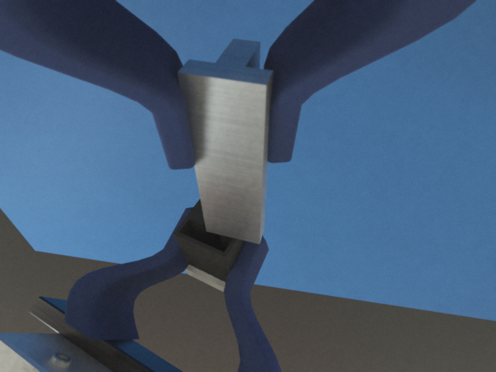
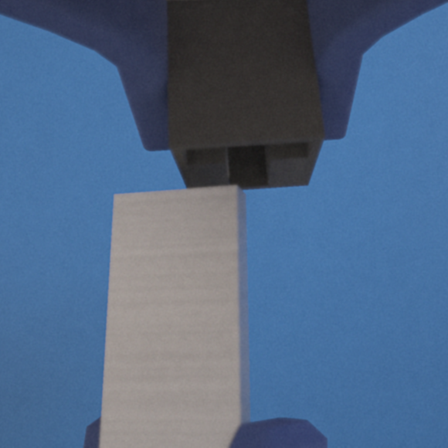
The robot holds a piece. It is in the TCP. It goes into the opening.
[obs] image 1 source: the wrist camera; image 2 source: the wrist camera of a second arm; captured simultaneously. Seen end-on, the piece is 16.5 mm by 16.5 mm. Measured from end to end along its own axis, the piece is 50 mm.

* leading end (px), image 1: (240, 216)
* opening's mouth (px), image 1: (215, 221)
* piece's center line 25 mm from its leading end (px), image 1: (238, 156)
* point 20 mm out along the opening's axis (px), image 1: (203, 180)
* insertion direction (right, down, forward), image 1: [0.08, 0.63, 0.77]
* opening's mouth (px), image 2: (248, 168)
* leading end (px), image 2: (194, 202)
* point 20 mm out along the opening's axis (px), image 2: (259, 315)
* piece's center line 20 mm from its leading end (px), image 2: (193, 349)
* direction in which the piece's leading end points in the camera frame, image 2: [-0.03, -0.96, 0.27]
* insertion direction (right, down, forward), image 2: [-0.09, -0.94, 0.34]
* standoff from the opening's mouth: 3.5 mm
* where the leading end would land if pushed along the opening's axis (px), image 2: (194, 180)
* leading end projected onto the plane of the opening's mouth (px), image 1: (241, 222)

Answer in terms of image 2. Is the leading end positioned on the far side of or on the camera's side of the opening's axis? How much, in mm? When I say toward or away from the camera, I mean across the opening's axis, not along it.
3.6 mm to the far side

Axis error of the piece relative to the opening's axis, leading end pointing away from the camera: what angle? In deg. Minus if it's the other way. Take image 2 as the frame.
-4.8

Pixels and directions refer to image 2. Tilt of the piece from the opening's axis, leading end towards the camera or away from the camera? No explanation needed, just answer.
towards

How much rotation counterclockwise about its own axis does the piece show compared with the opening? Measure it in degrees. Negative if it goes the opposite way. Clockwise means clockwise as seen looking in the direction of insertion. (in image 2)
11.9

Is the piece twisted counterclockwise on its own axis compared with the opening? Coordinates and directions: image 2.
yes
